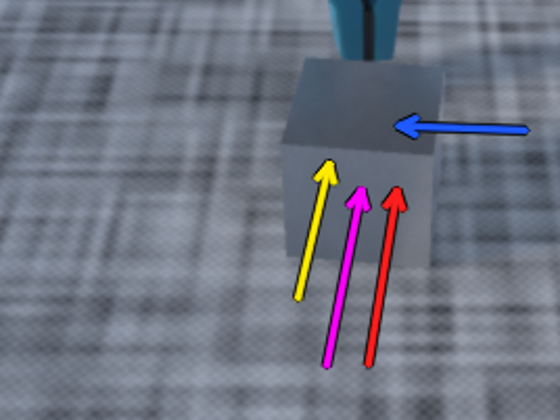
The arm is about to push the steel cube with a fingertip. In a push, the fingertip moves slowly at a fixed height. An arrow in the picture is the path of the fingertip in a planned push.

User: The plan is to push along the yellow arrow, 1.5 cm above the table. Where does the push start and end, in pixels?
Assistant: From (297, 298) to (329, 163)

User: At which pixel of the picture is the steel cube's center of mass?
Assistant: (366, 160)

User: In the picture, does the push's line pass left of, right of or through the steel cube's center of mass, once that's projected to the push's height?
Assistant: Left of it

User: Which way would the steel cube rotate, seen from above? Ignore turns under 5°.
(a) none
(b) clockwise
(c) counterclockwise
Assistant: b
